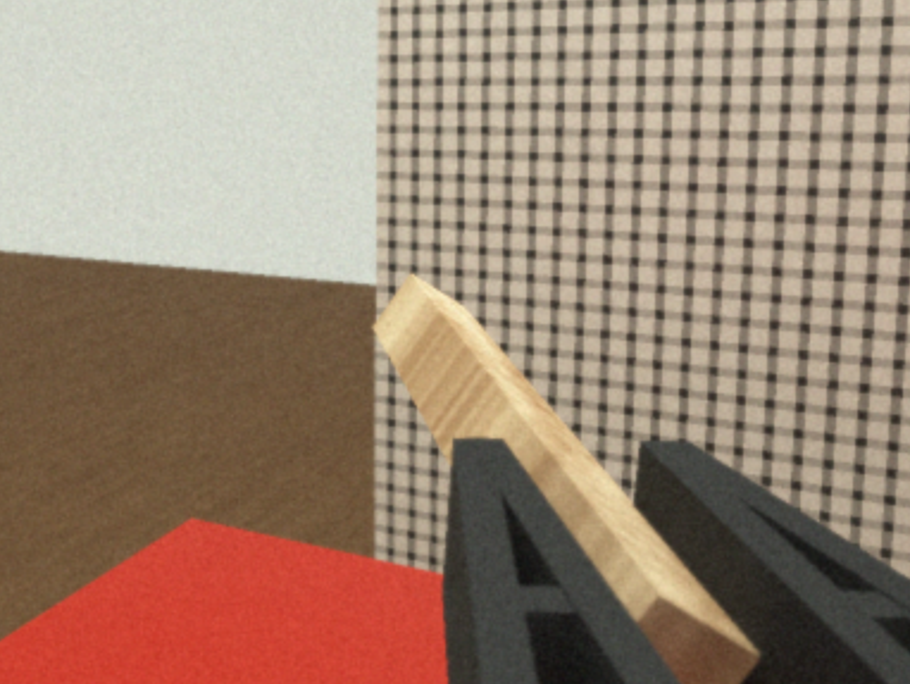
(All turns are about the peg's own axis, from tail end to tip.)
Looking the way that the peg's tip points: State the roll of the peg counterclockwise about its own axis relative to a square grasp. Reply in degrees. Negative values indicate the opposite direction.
-32
